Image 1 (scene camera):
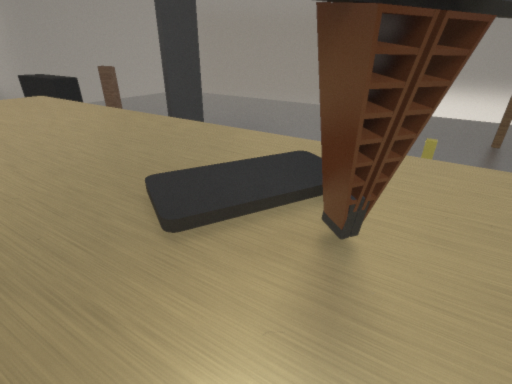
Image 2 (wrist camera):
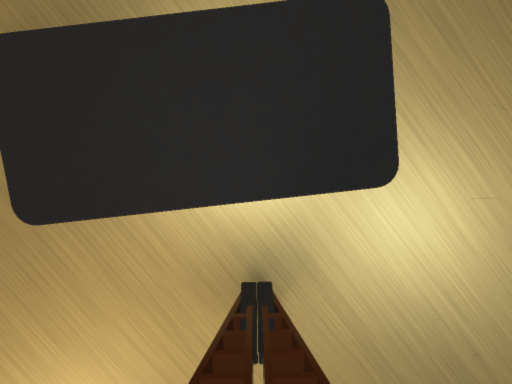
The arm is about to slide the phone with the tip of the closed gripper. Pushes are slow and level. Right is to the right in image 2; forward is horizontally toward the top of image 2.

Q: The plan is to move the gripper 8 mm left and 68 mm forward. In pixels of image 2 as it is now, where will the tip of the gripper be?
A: (236, 136)

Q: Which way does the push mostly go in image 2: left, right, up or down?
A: up

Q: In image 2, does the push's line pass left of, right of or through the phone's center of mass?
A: Right of it

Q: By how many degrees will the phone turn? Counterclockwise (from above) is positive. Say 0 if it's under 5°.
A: 14
